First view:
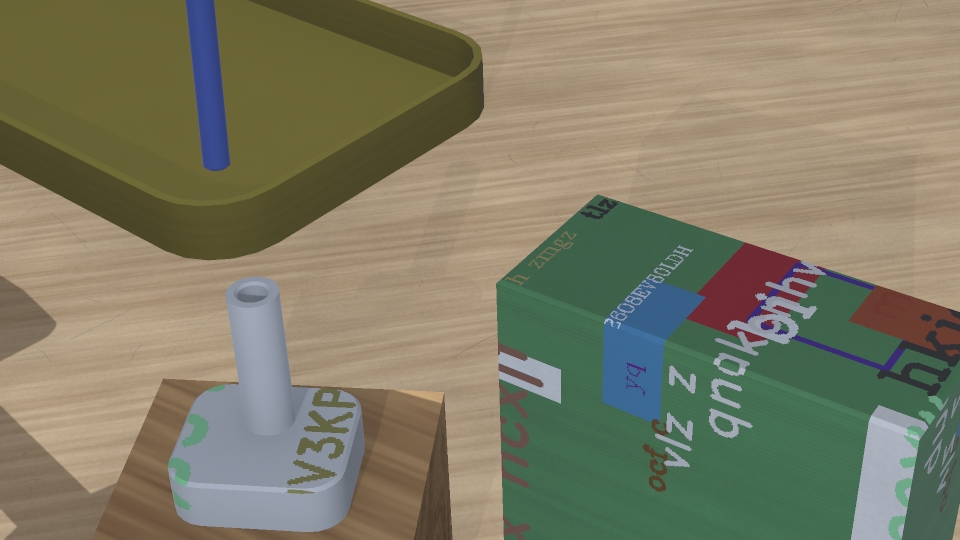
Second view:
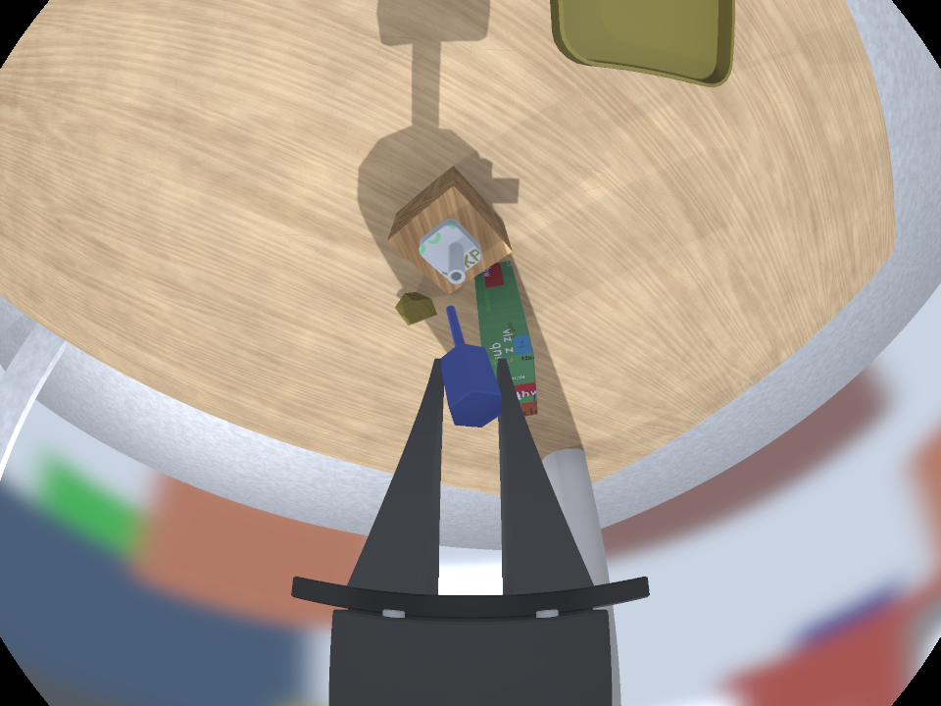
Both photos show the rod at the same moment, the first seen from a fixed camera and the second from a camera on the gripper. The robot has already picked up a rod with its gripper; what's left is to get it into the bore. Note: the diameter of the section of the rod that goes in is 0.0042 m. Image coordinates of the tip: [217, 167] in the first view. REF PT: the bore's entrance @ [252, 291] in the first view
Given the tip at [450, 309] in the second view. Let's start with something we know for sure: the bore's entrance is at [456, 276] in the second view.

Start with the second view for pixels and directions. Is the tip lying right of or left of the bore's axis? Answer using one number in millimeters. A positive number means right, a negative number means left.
-3.0
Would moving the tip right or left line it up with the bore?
Right
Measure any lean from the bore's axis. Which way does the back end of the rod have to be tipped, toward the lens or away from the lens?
Away from the lens
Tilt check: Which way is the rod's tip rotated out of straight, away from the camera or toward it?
The tip is rotated 8° away from the camera.
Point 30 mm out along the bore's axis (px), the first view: [229, 131]
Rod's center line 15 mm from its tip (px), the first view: [207, 72]
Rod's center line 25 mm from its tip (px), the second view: [459, 343]
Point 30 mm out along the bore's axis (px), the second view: [457, 316]
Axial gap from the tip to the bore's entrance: 25.0 mm
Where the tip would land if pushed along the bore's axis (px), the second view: [450, 276]
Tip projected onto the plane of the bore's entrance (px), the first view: [237, 299]
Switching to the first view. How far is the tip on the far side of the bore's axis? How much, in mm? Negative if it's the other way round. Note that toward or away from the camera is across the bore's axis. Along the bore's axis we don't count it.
-1.5
